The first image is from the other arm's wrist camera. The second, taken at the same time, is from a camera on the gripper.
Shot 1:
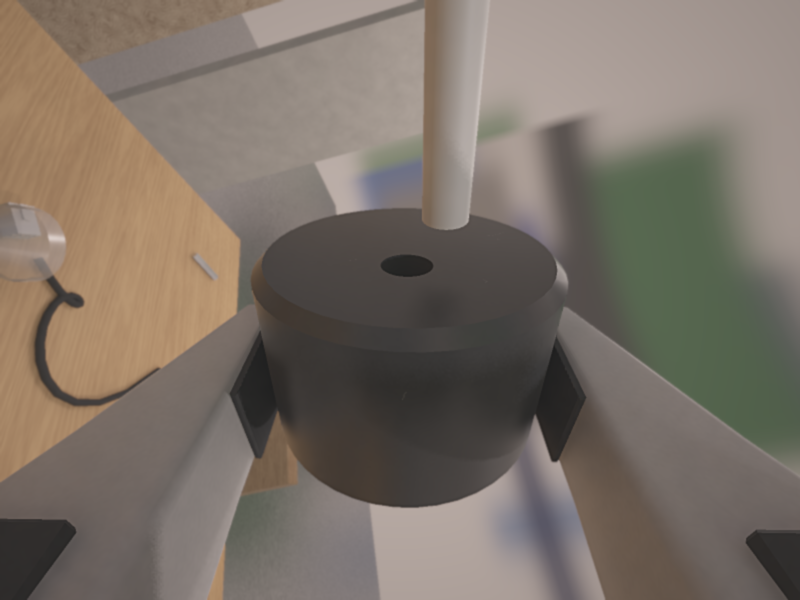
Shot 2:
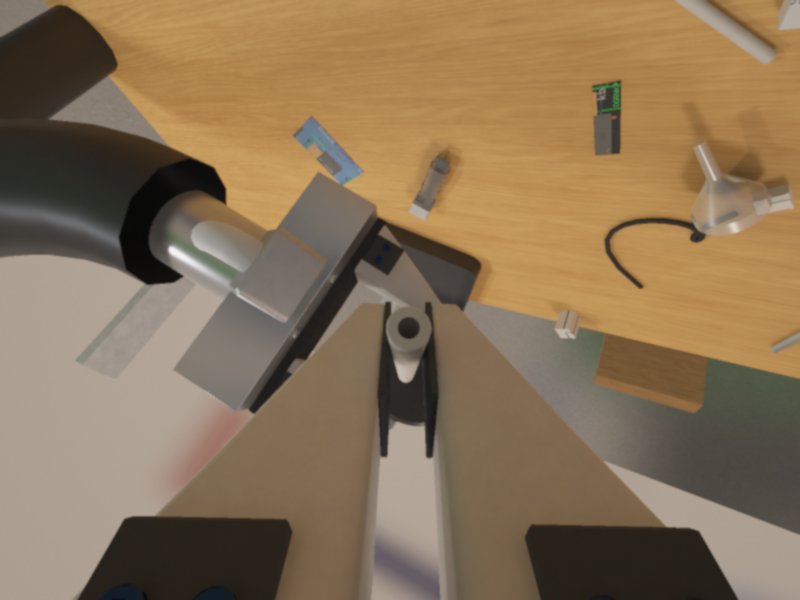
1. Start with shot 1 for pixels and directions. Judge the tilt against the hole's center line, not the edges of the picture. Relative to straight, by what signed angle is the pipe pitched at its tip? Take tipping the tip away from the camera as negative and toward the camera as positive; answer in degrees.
-9°

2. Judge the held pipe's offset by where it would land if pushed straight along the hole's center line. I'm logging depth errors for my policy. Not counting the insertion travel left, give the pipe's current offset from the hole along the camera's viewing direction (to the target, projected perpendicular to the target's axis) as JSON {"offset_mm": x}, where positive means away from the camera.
{"offset_mm": 1.3}

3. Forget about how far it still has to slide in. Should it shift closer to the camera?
Yes

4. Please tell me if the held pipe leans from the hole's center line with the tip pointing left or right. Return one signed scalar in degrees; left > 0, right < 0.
-1
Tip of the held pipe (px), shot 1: (445,218)
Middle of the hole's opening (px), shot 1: (406,265)
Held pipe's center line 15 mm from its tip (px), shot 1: (451,109)
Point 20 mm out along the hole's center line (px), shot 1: (409,126)
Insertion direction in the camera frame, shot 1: [-0.01, 0.86, 0.50]
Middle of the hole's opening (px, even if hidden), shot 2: (408,362)
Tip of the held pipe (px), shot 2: (405,374)
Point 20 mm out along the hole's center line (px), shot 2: (414,363)
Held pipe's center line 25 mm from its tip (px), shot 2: (406,370)
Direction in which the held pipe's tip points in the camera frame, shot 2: [0.01, 0.25, 0.97]
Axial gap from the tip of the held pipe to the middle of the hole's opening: 7.3 mm
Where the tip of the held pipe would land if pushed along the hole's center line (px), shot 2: (404,374)
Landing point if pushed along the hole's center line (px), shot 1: (442,262)

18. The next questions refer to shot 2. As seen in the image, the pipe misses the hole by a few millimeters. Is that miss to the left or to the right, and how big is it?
To the left, 2.1 mm
